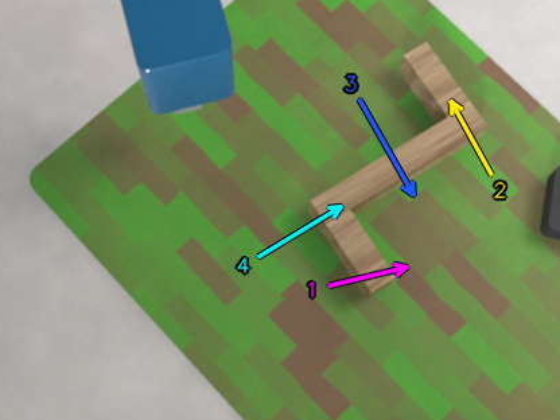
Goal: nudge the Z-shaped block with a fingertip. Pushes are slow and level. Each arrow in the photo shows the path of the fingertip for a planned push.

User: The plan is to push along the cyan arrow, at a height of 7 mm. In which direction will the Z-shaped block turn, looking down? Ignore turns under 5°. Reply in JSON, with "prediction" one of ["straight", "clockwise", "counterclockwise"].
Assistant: {"prediction": "straight"}
